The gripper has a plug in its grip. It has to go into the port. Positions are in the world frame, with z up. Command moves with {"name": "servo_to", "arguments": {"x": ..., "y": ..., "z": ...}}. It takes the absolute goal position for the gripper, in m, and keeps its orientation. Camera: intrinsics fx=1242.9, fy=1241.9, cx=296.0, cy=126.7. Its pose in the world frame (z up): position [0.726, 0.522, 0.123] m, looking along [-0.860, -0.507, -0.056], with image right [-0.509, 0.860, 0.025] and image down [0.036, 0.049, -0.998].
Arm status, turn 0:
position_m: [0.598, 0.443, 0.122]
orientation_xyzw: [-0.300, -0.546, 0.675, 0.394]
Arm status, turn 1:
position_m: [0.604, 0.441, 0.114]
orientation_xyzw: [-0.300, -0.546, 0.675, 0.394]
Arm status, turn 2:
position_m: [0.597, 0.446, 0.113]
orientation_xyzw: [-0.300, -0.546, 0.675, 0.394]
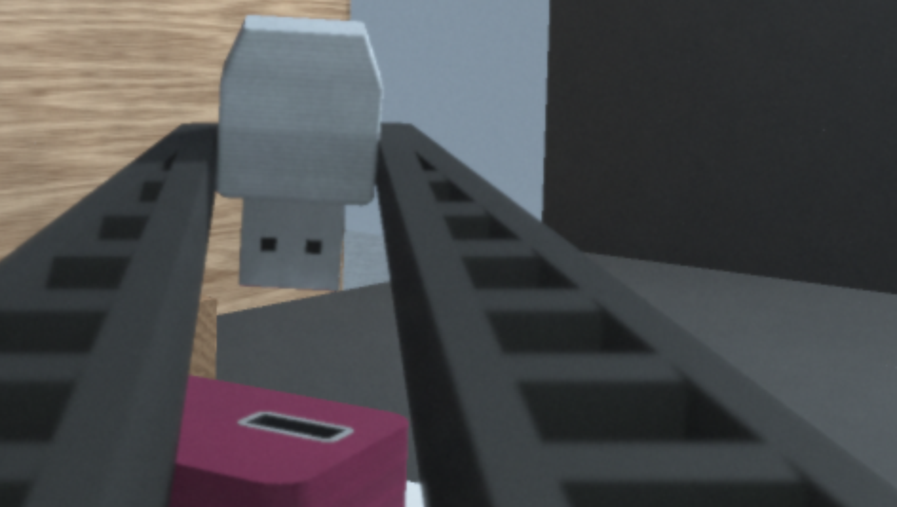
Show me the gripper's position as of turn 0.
[0.598, 0.443, 0.122]

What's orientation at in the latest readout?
[-0.300, -0.546, 0.675, 0.394]

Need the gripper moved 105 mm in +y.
{"name": "servo_to", "arguments": {"x": 0.597, "y": 0.551, "z": 0.113}}

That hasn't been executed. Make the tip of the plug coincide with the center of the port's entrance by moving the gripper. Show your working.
Now at [0.597, 0.446, 0.113]
Move by [-0.007, -0.003, -0.020]
x: 0.597 - 0.007 = 0.590
y: 0.446 - 0.003 = 0.443
z: 0.113 - 0.020 = 0.093
=> {"name": "servo_to", "arguments": {"x": 0.590, "y": 0.443, "z": 0.093}}
